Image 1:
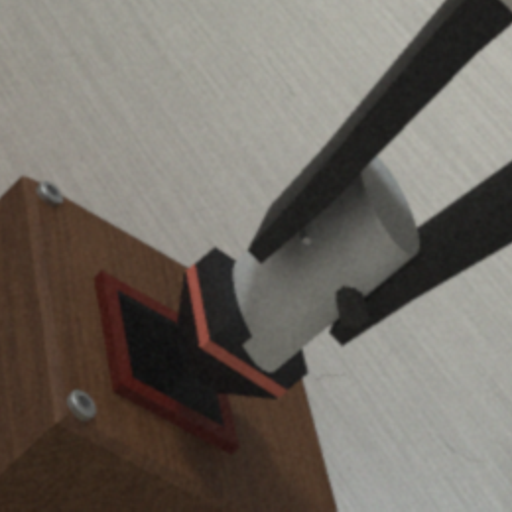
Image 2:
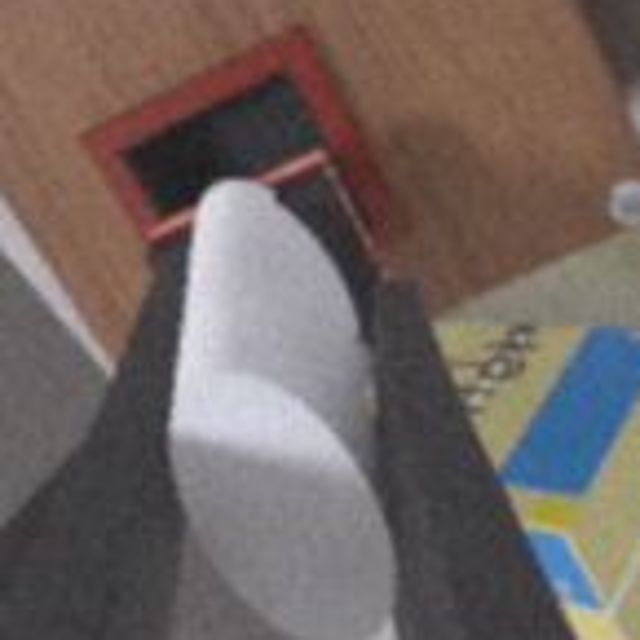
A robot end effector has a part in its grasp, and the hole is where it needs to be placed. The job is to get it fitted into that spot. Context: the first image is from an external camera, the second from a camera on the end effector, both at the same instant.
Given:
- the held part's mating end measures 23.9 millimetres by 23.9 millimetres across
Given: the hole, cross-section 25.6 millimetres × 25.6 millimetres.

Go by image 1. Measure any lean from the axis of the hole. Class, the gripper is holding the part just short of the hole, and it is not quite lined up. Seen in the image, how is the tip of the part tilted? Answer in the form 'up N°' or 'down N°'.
up 2°
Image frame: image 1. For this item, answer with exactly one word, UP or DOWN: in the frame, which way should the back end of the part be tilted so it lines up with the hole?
UP
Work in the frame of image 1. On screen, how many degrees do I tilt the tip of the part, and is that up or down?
2°, down
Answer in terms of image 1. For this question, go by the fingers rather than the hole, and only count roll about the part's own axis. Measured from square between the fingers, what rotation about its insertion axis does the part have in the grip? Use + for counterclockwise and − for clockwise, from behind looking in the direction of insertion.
26°
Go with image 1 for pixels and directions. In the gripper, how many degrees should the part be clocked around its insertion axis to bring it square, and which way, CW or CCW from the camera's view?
26° CW
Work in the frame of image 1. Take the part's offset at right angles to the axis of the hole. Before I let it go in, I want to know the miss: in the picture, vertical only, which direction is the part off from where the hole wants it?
Down
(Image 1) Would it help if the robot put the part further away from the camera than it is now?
Yes
